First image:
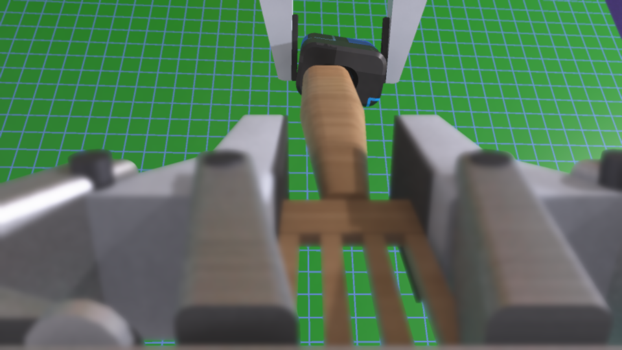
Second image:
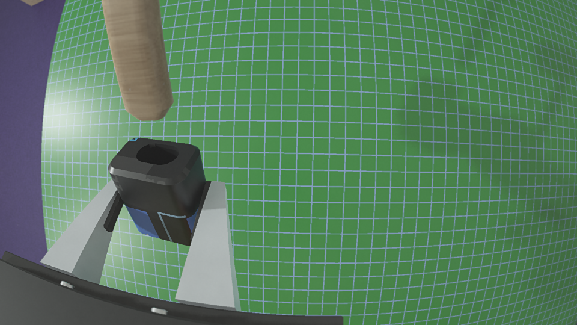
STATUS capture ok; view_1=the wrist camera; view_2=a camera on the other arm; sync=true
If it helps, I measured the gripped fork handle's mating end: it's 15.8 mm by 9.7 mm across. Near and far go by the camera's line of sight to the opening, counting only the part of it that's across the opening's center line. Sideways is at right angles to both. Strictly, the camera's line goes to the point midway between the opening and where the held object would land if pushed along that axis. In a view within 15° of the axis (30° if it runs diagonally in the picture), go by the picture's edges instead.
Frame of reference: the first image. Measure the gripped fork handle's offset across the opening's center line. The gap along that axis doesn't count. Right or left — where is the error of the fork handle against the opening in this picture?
Left
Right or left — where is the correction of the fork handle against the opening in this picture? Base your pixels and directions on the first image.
Right
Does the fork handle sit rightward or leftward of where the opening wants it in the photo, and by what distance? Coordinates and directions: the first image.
Leftward, 4 mm
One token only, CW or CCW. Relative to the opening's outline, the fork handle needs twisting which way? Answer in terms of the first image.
CW
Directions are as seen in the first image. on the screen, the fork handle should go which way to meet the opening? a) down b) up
a
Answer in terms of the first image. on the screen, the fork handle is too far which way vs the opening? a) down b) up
b
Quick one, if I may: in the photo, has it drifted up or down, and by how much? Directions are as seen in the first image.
Up, 4 mm
